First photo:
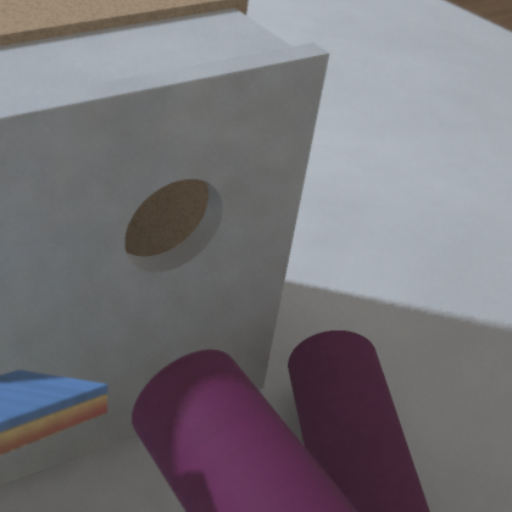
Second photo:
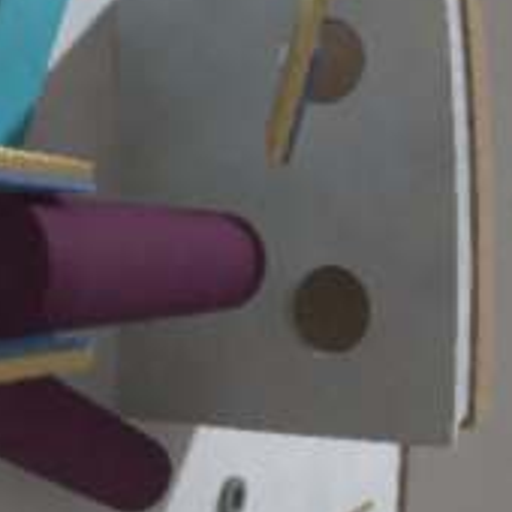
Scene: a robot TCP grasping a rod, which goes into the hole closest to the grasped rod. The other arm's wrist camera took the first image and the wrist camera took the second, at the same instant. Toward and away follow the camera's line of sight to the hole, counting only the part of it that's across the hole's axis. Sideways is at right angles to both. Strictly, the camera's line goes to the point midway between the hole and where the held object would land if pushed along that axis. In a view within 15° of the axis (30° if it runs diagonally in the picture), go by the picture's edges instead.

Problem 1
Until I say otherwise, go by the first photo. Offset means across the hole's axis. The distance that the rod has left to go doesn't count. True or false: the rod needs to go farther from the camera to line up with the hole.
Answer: False

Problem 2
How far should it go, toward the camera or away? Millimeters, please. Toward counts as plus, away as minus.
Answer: +8.6 mm

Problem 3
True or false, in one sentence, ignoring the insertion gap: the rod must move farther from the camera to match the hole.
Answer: False, it must not move farther from the camera.

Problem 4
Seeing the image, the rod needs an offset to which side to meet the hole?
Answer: The right

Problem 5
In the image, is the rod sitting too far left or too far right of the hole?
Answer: Left

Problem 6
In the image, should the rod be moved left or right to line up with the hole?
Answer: Right
